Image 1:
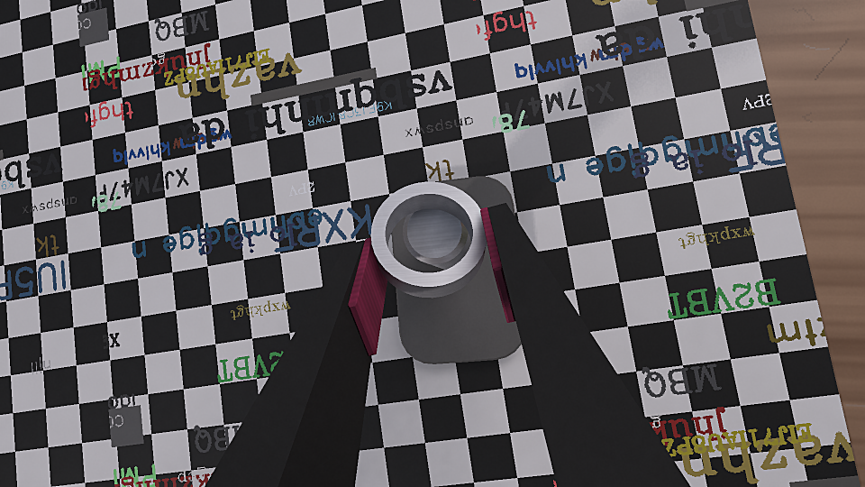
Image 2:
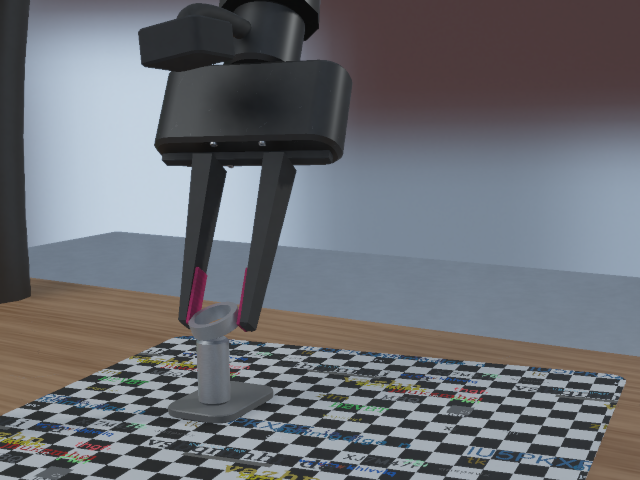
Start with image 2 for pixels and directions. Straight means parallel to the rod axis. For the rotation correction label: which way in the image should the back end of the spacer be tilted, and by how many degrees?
Right, 17.9°
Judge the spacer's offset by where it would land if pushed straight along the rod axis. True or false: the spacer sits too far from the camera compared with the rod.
True
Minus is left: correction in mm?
-3 mm
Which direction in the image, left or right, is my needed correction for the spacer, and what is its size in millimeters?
Left, 3 mm
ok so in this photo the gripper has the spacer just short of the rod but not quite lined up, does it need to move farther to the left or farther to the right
farther to the left
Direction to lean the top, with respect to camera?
Away from the camera.
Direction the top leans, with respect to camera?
Toward the camera.
